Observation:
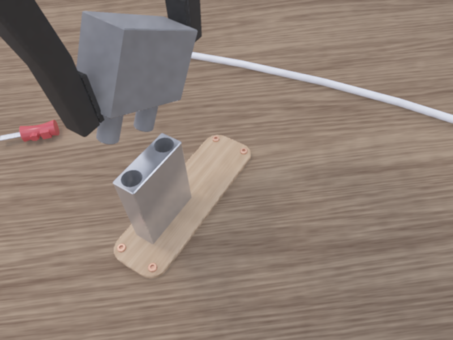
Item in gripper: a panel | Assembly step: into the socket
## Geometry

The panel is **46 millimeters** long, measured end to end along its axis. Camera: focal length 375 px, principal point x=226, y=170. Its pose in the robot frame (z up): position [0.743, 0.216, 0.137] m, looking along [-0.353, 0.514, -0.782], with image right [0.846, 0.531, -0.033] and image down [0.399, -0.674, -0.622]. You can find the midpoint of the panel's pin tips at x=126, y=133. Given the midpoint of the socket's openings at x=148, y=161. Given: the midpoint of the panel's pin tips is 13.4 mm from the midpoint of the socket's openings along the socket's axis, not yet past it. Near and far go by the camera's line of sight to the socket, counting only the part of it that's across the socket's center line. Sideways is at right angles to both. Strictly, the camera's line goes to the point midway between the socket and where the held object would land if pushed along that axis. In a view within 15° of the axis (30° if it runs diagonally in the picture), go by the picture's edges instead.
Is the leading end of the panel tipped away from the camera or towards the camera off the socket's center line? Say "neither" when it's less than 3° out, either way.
Towards
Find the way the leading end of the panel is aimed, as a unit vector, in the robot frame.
[-0.06, -0.49, -0.87]
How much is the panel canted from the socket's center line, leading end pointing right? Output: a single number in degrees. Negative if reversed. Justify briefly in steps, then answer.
Leading end at x=126, y=133
30 mm back along its center line: x=139, y=64
If it were straight, that would be at x=106, y=74
The difference has a component of 35.3 px right
At about 2.75 px/mm, that's 35.3 / 2.75 = 12.8 mm
Its back end leans asin(12.8 / 30) = 25° that way, so its leading end points left
Answer: -25
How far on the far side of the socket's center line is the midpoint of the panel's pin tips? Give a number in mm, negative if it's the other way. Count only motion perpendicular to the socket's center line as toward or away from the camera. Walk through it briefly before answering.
Leading end at x=126, y=133, socket at x=148, y=161
Gap along the axis ≈ 13.4 mm
Pushed straight in, it lands at x=133, y=154
Its miss has a component of 10.4 px away from the camera
Scale that way ≈ 1.67 px/mm
Offset = 10.4 / 1.67 = 6.2 mm
Answer: +6.2
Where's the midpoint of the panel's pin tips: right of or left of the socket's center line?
Left
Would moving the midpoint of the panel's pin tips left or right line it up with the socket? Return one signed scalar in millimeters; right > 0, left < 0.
+5.2
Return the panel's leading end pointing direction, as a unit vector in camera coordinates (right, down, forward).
[-0.28, 0.84, 0.46]
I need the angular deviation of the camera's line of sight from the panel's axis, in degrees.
64°
